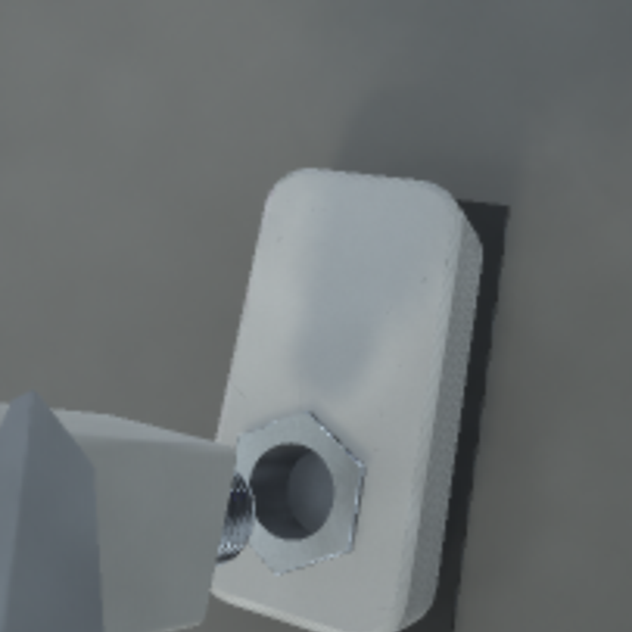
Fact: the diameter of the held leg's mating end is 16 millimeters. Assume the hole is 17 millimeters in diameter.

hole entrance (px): [290, 490]
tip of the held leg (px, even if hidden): [212, 512]
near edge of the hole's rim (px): [334, 490]
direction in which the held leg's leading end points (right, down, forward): [0.38, 0.36, 0.85]
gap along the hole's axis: 28.9 mm
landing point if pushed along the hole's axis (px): [271, 510]
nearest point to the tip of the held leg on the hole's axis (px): [234, 489]
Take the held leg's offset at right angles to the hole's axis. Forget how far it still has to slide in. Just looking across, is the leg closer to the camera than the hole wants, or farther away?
farther away
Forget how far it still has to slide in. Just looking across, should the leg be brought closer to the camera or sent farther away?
closer
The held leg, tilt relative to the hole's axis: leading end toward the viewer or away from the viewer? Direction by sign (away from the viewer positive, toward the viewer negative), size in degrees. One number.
-0.5
